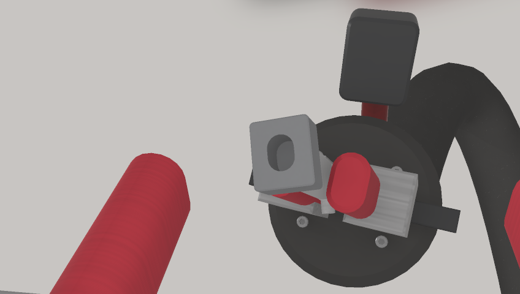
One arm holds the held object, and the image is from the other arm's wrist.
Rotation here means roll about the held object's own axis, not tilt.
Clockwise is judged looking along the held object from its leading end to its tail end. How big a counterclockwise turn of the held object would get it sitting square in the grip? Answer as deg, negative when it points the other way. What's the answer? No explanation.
-19

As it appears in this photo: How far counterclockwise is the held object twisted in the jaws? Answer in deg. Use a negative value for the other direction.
19
